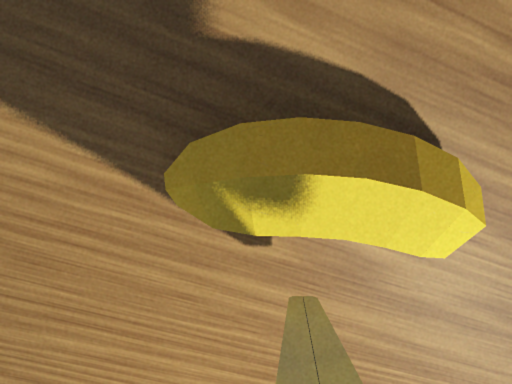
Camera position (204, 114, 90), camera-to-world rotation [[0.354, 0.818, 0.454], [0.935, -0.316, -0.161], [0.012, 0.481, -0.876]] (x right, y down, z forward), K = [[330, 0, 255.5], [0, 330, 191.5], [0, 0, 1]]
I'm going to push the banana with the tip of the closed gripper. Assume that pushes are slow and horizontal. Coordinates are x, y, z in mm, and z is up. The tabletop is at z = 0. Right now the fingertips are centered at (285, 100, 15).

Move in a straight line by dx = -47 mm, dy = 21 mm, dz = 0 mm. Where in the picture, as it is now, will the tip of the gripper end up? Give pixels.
(327, 149)

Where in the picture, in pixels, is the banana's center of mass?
(336, 189)

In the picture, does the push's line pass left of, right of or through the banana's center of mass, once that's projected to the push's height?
Left of it

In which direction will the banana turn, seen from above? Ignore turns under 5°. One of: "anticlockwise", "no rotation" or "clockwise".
clockwise
